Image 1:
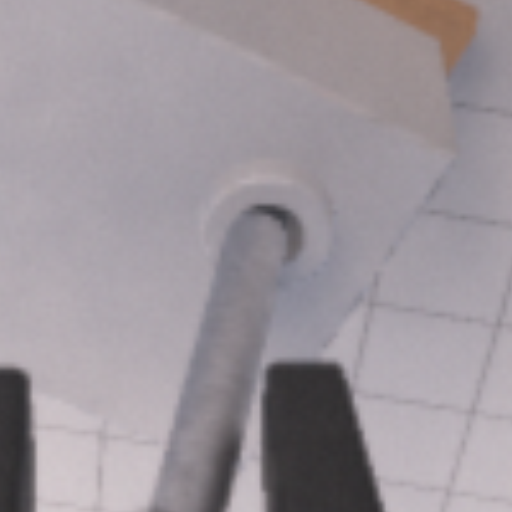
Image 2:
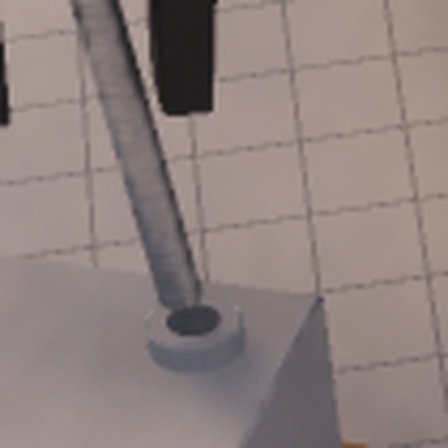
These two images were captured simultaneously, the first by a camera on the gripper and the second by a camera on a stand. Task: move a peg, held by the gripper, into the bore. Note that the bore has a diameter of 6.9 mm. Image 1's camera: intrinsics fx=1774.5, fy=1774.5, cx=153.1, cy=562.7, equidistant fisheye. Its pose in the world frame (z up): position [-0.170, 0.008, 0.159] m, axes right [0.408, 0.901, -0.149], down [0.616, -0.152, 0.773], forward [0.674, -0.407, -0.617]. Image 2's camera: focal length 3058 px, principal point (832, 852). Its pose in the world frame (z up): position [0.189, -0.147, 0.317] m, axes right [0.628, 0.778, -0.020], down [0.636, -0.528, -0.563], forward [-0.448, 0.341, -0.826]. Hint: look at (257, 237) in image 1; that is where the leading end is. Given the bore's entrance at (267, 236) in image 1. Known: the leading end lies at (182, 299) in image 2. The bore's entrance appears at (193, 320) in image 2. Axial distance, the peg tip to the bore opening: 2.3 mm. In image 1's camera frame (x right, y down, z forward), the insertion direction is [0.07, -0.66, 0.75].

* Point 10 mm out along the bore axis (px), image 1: (266, 295)
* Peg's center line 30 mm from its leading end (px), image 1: (207, 434)
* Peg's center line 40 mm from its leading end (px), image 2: (98, 15)
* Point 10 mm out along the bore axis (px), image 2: (182, 252)
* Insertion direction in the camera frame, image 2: [-0.02, 0.71, 0.71]
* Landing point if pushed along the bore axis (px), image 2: (184, 315)
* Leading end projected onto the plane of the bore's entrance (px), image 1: (257, 223)
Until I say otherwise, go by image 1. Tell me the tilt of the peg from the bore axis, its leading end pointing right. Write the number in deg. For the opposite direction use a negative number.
6
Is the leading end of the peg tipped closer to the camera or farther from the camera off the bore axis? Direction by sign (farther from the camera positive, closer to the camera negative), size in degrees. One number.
1
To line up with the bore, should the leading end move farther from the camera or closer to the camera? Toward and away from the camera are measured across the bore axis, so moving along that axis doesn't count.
Farther
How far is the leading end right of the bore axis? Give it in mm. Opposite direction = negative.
-1
